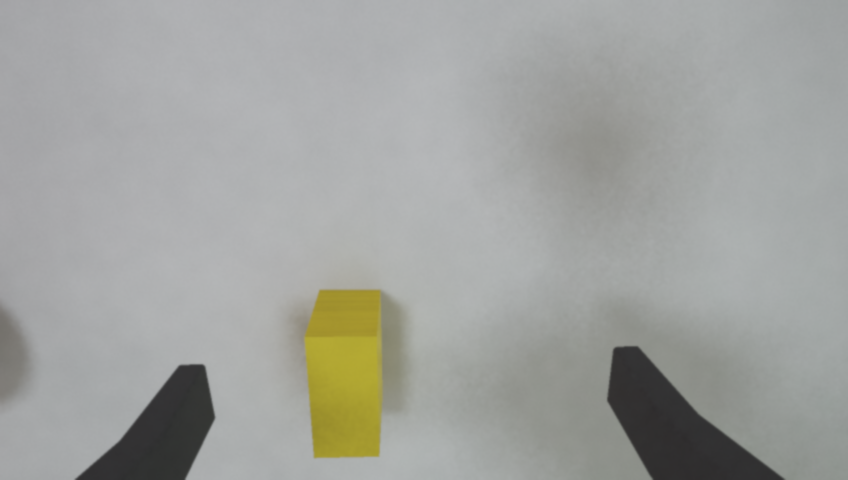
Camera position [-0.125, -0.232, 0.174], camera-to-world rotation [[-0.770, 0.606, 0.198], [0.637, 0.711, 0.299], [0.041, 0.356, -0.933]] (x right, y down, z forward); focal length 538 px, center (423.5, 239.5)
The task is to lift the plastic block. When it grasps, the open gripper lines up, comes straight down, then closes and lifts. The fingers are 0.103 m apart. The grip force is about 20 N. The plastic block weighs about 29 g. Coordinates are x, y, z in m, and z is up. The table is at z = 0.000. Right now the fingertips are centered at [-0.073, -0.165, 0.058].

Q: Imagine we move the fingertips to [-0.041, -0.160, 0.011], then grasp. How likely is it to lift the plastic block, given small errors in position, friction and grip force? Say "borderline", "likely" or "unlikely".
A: likely

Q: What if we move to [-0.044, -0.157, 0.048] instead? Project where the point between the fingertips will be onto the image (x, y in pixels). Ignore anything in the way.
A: [353, 434]

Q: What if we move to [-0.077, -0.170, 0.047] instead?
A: [411, 340]
